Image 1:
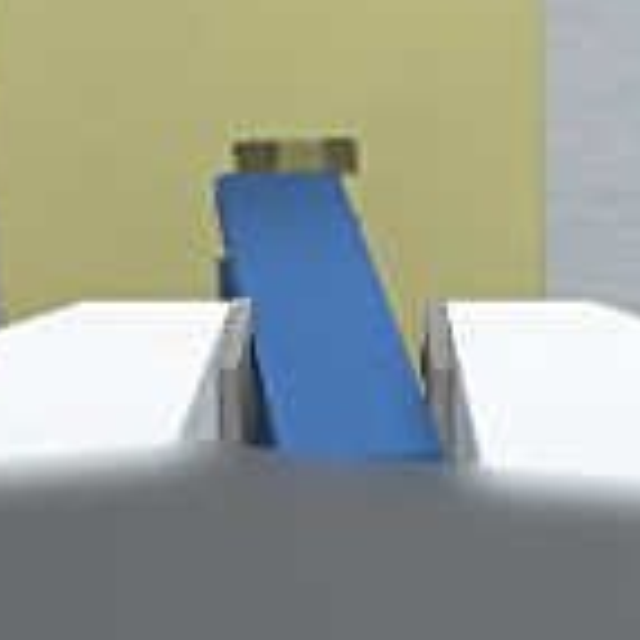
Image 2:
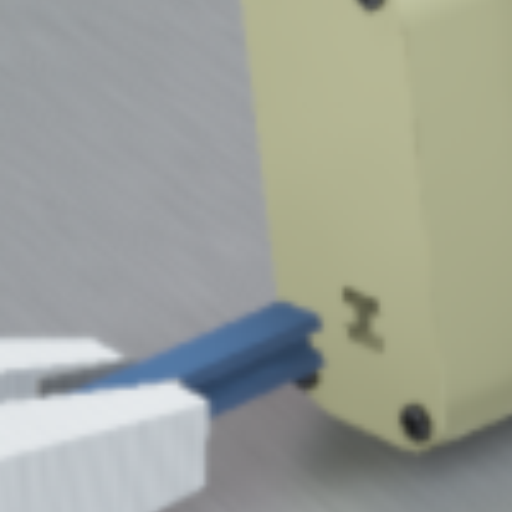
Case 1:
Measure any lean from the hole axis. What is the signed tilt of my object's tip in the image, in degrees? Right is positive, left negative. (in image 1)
-6°
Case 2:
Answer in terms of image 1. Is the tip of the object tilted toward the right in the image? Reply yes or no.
no
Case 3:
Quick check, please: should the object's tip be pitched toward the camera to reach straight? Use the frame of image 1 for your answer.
Yes
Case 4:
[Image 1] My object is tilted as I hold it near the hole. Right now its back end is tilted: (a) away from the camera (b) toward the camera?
b
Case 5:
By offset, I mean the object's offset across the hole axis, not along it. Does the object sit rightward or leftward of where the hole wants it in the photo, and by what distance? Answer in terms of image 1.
Leftward, 1.1 mm
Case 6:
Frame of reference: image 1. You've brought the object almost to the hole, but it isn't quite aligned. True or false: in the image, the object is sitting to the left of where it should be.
True
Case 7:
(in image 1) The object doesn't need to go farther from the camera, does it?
Yes, it does.
